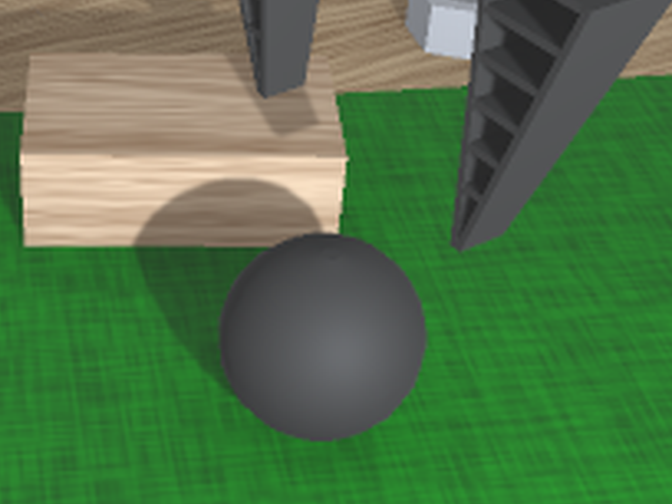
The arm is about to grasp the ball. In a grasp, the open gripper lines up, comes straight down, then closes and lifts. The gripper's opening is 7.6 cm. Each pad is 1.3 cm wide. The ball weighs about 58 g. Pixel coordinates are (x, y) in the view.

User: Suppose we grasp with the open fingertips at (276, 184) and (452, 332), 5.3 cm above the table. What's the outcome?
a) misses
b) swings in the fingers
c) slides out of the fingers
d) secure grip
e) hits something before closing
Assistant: c
